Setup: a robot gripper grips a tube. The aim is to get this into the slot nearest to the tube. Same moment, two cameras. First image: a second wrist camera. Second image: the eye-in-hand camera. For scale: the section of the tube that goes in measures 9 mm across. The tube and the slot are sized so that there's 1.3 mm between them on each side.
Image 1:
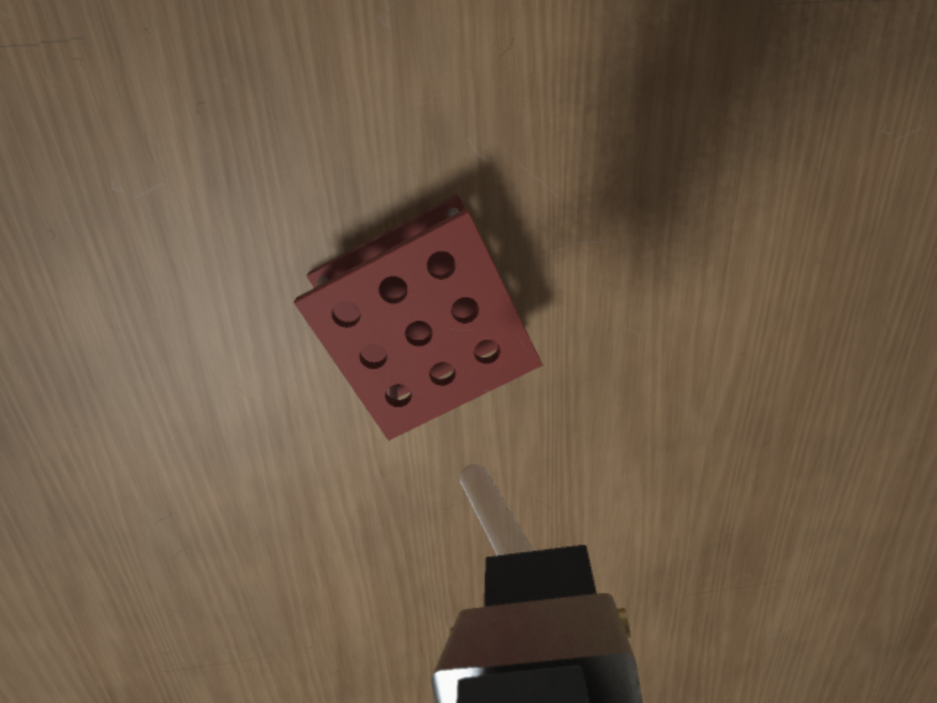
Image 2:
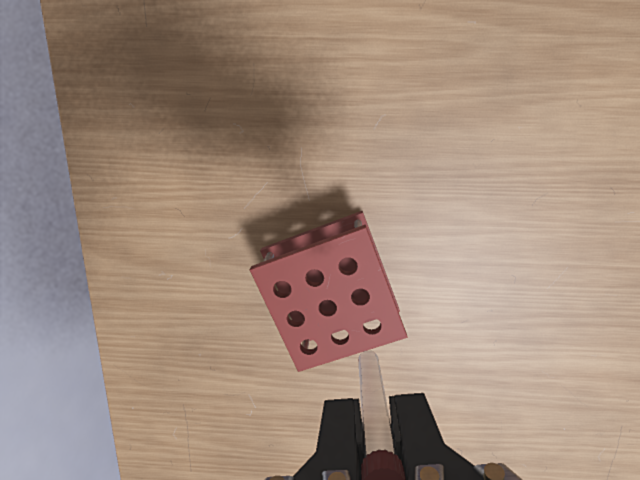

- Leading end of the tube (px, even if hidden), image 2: [368, 359]
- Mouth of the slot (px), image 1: [442, 373]
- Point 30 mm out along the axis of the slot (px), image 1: [448, 409]
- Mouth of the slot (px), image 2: [360, 297]
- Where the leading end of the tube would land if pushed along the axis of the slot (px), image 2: [360, 291]
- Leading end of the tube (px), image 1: [472, 475]
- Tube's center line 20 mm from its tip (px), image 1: [494, 514]
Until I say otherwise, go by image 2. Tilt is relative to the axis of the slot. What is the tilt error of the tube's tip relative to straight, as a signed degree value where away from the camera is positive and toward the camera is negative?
+11°
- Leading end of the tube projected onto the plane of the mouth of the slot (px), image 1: [451, 372]
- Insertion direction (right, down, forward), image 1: [-0.12, -0.42, 0.90]
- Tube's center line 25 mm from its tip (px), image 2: [371, 385]
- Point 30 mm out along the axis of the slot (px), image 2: [363, 321]
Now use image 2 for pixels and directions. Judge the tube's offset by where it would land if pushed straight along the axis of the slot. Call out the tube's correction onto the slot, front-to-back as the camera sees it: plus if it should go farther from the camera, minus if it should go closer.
+3.9 mm
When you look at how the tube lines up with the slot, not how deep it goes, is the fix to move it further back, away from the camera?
Yes
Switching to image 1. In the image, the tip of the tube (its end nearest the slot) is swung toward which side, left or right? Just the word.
left
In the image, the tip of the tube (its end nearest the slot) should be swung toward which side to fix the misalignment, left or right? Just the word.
right
